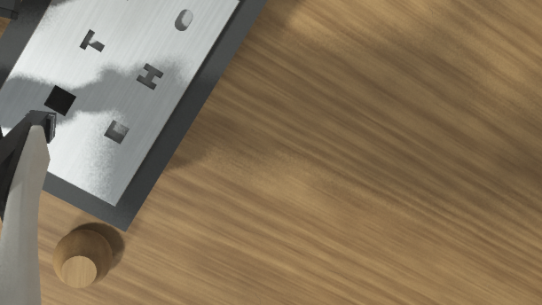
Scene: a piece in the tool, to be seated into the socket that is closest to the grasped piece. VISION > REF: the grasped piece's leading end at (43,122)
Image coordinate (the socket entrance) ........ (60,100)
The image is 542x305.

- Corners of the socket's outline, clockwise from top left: (55,84), (76,96), (64,116), (43,104)
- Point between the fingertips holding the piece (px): (17,140)
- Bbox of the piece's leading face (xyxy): [30, 110, 56, 135]
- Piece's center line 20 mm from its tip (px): (27,140)
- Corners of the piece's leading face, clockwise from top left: (31,110), (56,113), (54,135), (30,132)
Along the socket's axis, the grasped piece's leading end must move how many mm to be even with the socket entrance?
Unclear when looking along the axis: probably 10 to 33 mm. A look from the side would settle it.
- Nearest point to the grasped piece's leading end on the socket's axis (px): (50,109)
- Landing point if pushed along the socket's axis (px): (53,112)
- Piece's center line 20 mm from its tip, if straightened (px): (31,135)
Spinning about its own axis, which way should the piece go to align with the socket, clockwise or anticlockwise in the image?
It should go clockwise.
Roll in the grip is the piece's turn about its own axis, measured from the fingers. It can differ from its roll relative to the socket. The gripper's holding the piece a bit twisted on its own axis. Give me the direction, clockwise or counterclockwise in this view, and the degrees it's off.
Clockwise, 9°
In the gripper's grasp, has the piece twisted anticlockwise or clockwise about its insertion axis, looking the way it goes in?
Clockwise
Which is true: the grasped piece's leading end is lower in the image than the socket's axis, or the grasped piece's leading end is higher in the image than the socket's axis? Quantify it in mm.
4.3 mm lower
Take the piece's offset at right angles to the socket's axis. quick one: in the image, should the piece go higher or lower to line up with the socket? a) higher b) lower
a
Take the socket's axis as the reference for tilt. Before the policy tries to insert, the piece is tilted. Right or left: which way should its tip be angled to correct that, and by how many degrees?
Left, 4 degrees
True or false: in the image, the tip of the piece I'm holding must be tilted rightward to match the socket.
False
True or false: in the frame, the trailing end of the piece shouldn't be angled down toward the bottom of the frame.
True
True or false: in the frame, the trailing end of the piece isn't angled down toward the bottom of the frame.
False
